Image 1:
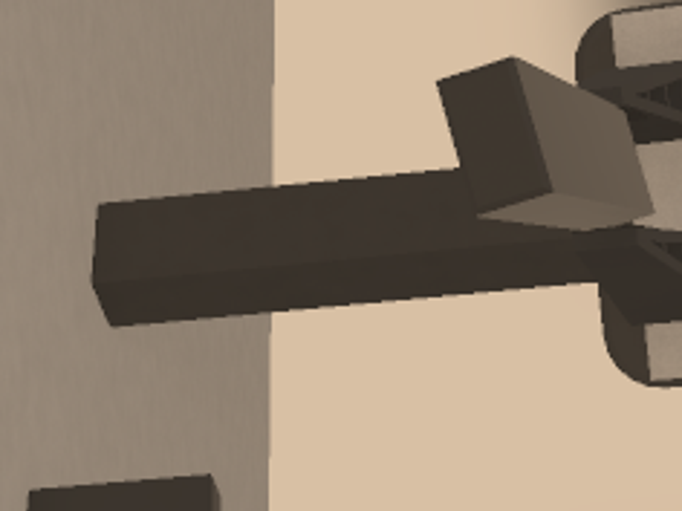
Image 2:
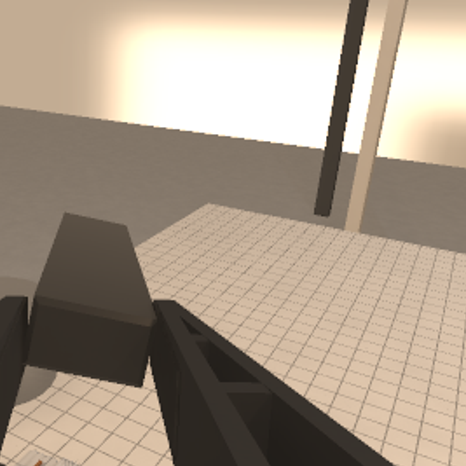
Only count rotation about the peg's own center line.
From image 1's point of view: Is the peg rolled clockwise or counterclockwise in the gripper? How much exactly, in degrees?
11° counterclockwise

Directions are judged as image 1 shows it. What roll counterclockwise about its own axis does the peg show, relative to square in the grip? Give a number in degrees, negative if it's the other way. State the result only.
11

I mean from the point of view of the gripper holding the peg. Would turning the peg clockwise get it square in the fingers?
No

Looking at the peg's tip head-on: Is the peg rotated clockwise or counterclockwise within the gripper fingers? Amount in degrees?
11° counterclockwise
